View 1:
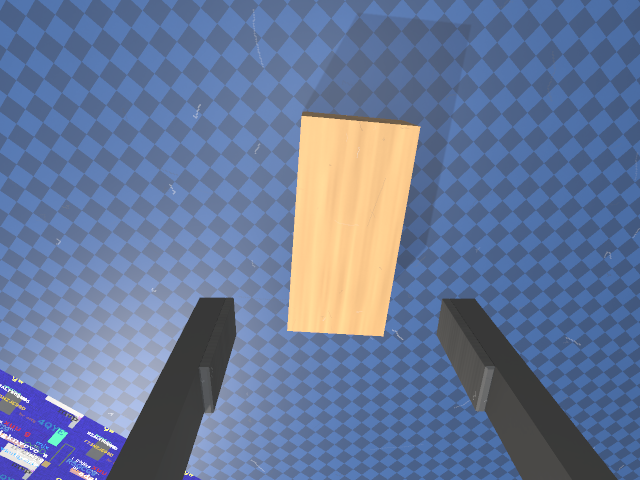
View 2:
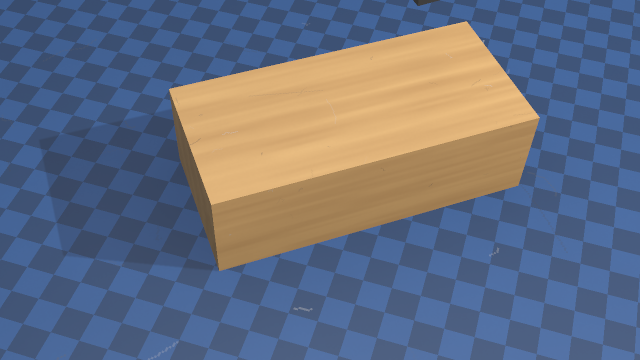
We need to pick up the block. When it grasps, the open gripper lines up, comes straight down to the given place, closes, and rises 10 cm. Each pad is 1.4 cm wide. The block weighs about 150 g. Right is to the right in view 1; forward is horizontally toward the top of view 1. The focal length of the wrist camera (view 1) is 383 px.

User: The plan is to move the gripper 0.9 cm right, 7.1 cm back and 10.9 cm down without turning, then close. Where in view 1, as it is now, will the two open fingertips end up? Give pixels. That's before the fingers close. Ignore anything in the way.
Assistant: (288, 315) and (387, 316)

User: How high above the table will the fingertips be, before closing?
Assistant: 1.1 cm

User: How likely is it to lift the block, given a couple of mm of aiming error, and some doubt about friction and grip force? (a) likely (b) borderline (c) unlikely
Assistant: b

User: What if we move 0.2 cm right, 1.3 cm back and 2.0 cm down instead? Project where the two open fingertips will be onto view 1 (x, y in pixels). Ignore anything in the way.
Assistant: (253, 317) and (423, 317)

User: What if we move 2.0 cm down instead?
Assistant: (245, 286) and (421, 286)

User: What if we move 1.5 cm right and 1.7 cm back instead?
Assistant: (286, 359) and (478, 359)

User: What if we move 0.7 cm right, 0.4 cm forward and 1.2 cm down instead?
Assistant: (261, 285) and (450, 286)

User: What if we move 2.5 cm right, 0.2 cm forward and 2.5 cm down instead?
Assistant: (314, 274) and (483, 275)

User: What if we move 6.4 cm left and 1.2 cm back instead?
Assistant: (37, 351) and (240, 351)

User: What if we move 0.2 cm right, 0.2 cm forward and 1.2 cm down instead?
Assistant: (246, 291) and (433, 291)

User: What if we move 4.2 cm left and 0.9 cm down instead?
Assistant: (112, 303) and (306, 303)
